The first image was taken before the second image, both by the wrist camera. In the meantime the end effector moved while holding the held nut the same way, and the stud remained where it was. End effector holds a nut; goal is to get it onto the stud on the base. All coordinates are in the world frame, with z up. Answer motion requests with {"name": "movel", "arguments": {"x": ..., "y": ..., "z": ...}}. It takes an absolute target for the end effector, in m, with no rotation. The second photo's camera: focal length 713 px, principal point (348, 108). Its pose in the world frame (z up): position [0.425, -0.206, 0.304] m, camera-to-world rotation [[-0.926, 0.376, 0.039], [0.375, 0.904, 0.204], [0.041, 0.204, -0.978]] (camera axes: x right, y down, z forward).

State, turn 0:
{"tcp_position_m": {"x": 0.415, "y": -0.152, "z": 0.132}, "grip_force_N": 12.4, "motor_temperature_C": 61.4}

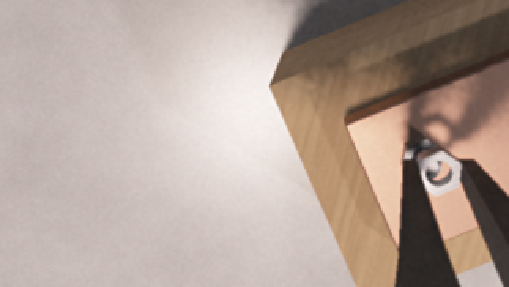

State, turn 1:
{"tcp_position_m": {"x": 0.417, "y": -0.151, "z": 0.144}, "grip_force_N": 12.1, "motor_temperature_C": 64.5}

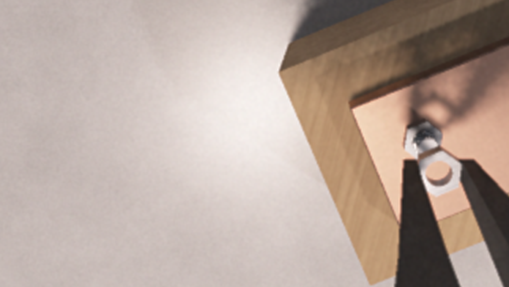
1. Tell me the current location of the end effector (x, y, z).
{"x": 0.417, "y": -0.151, "z": 0.144}
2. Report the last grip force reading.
12.1 N
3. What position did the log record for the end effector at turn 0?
{"x": 0.415, "y": -0.152, "z": 0.132}
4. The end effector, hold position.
{"name": "movel", "arguments": {"x": 0.417, "y": -0.151, "z": 0.144}}
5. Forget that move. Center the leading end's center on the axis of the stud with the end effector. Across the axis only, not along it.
{"name": "movel", "arguments": {"x": 0.417, "y": -0.151, "z": 0.144}}
